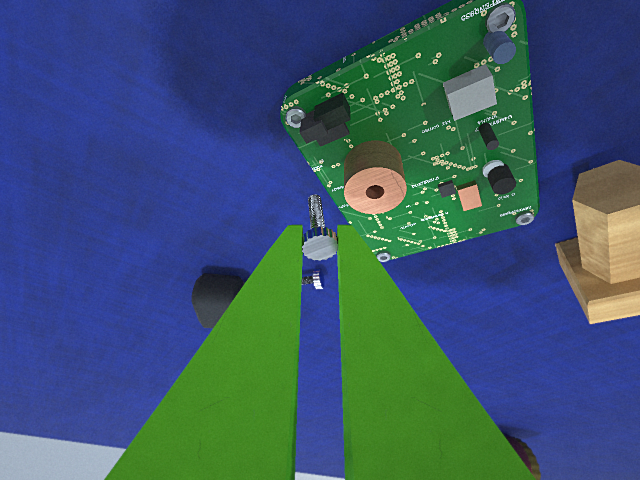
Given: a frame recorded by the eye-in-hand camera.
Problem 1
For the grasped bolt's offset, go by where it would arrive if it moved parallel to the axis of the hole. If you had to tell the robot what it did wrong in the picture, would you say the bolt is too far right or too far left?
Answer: I'd say it's too far left.
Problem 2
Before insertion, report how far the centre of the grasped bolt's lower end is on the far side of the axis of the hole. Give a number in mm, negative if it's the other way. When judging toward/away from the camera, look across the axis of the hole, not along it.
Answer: 1.0
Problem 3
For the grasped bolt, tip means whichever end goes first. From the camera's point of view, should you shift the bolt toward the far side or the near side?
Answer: The near side
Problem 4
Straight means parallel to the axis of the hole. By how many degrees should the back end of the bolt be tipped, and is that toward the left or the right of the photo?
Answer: 8°, toward the left.
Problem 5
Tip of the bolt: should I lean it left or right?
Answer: Right.
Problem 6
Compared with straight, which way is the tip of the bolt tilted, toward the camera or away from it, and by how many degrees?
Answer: Away from the camera, 3°
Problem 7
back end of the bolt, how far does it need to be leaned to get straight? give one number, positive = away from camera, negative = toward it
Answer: +3°
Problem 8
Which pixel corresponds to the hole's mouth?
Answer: (374, 192)
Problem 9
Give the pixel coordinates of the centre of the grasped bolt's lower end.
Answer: (314, 199)
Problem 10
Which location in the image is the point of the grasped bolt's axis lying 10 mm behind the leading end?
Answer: (317, 222)
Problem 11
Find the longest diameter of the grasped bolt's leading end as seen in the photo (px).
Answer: 13
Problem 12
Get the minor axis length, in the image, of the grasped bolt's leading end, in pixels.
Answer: 10
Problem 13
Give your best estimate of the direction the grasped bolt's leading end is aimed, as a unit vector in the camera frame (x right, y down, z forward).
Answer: [-0.09, -0.72, 0.69]
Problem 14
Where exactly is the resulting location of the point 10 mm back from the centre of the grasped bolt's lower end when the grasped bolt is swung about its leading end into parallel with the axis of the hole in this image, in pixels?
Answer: (312, 223)
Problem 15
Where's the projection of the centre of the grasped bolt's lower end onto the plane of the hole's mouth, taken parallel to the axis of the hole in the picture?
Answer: (314, 195)
